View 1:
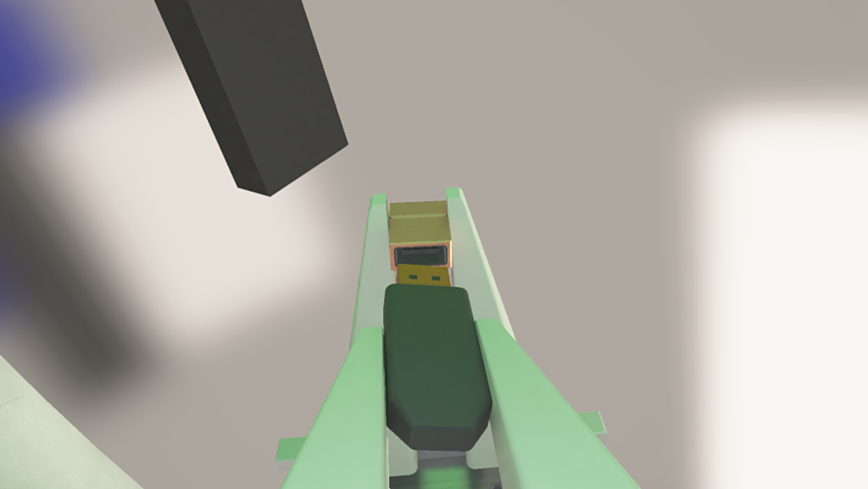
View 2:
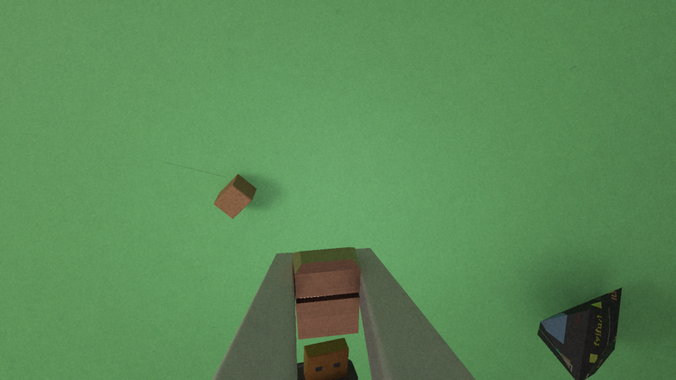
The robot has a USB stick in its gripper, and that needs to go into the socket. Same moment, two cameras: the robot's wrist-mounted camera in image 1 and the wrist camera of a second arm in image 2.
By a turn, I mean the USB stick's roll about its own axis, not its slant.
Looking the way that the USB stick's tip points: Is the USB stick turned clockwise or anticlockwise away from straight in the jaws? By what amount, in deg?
clockwise, 9°
